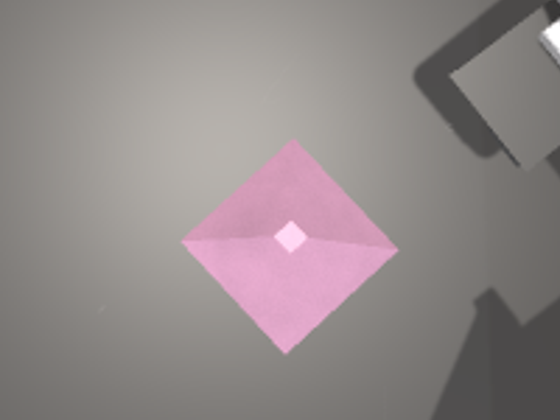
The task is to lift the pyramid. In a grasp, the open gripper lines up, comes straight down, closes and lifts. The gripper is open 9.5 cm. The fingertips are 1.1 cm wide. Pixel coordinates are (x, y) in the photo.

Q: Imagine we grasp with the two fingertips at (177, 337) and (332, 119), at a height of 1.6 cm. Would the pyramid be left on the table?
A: Yes
